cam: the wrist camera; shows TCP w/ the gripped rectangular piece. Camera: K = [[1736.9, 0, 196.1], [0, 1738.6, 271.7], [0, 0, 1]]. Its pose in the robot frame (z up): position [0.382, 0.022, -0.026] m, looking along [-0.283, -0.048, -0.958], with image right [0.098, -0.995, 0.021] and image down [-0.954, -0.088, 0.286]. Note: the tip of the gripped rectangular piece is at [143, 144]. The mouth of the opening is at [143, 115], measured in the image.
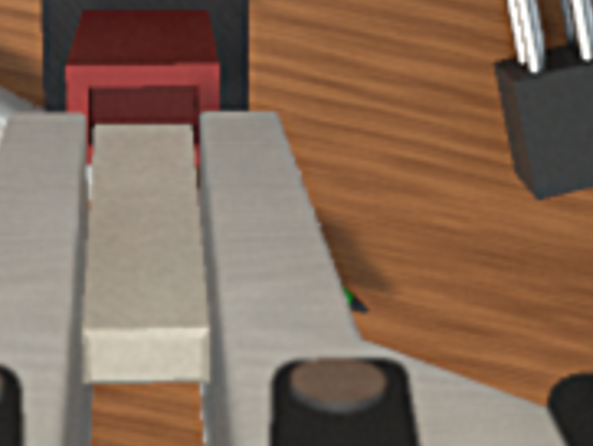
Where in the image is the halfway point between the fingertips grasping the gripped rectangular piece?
[144, 254]
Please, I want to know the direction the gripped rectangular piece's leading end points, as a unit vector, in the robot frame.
[0.15, 0.03, -0.99]
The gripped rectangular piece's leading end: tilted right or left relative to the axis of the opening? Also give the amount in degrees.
left, 1 degree
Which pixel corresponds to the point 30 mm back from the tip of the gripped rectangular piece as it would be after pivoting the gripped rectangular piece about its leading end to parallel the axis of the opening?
[139, 237]
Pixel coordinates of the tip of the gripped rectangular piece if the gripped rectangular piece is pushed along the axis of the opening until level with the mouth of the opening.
[143, 139]
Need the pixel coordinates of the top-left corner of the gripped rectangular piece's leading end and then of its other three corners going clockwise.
[100, 128], [185, 127], [185, 160], [101, 161]
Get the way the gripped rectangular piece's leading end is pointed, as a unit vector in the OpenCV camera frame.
[-0.03, -0.43, 0.90]
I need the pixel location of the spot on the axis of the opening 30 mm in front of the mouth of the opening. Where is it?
[139, 201]
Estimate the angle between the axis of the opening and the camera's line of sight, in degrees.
12 degrees
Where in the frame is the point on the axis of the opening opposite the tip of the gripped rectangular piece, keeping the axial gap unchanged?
[142, 120]
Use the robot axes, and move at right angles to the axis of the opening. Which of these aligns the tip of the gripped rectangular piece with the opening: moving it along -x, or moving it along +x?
+x
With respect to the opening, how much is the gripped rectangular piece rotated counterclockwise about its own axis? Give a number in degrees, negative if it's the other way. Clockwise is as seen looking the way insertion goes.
0
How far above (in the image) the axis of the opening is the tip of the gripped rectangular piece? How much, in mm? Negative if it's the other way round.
-2.1
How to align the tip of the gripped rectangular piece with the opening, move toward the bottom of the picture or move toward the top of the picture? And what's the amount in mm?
up, 2.1 mm
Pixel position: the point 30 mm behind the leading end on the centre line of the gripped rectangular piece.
[145, 298]
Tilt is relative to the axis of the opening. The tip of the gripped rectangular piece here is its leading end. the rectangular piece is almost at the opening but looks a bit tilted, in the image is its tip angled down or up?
its tip is angled up.
